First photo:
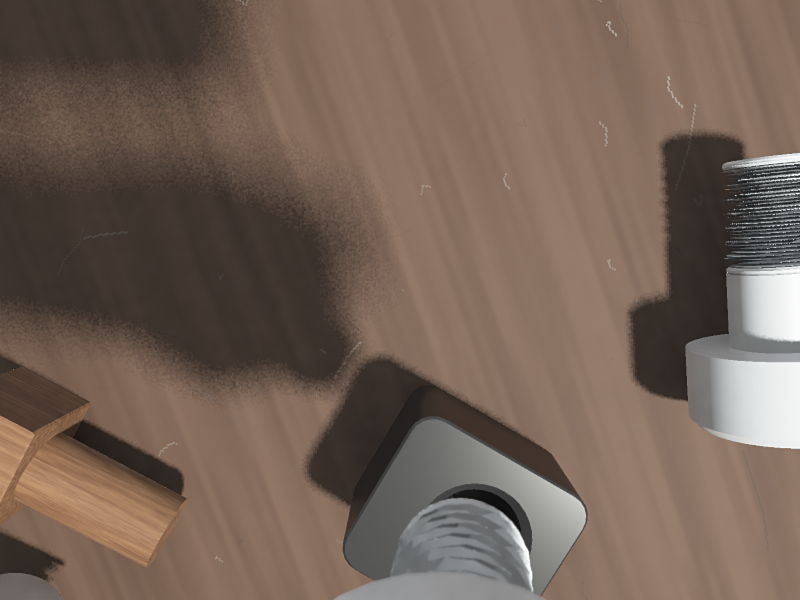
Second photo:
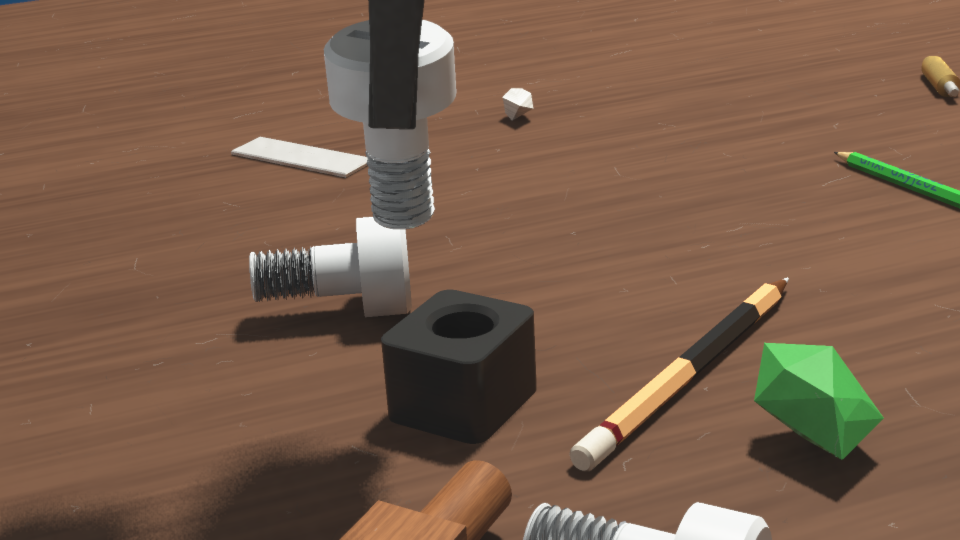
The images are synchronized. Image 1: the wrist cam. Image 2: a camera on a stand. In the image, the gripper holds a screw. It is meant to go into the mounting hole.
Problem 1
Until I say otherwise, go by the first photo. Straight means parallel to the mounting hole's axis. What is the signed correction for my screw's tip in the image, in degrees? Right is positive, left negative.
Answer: -6°

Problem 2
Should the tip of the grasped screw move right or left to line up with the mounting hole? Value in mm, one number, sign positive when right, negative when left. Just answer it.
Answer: +2.7

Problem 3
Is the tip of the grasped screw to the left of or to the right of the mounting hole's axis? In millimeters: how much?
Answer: Left, 2.7 mm

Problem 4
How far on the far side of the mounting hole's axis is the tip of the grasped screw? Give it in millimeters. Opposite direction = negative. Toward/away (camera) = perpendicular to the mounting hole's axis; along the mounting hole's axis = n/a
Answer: -17.1
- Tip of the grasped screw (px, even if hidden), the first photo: (462, 558)
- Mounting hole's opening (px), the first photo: (474, 539)
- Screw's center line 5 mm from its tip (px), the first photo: (461, 575)
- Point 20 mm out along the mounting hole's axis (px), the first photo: (484, 587)
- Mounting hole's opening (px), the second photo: (462, 320)
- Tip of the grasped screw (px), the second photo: (403, 215)
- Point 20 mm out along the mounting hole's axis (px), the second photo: (459, 266)
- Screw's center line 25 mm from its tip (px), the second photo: (397, 144)
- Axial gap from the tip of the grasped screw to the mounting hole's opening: 41.8 mm
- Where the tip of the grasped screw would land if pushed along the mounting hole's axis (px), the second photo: (413, 331)
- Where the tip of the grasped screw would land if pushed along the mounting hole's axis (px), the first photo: (446, 465)
